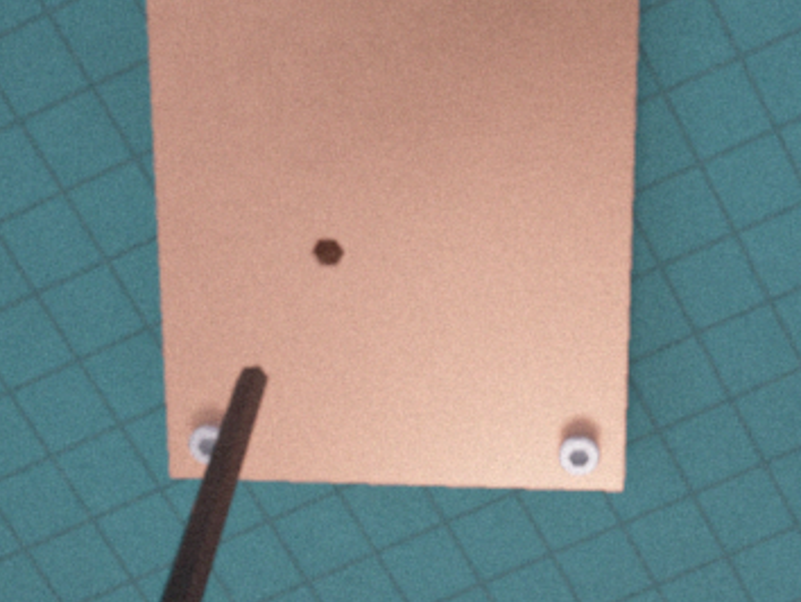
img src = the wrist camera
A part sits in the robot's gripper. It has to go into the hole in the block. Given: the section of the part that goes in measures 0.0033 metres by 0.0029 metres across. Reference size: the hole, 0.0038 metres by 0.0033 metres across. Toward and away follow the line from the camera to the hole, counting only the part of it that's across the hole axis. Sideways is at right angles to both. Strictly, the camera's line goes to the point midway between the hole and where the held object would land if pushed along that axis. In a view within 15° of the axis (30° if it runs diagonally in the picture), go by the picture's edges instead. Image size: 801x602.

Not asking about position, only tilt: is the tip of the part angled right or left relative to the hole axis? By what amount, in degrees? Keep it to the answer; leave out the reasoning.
left, 5°

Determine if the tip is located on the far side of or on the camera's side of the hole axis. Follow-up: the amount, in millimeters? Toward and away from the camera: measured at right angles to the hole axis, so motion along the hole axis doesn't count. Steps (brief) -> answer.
Tip at [252, 378], hole at [327, 252]
Gap along the axis ≈ 24.6 mm
Pushed straight in, it lands at [313, 259]
Its miss has a component of 12.5 px away from the camera
Scale that way ≈ 7.58 px/mm
Offset = 12.5 / 7.58 = 1.6 mm
So: far side, 1.6 mm

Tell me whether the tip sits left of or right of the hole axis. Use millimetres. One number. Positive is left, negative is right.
1.1

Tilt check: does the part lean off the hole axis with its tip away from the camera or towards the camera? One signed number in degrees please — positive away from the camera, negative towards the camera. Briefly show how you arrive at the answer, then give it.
If it were straight, the part would be seen about 36° from end-on
It's seen about 30° from end-on
Its back end leans 36 - 30 = 6° towards the camera, so its tip points away from the camera
So: 6

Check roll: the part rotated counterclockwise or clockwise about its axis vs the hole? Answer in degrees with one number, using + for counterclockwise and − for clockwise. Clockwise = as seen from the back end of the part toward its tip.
3
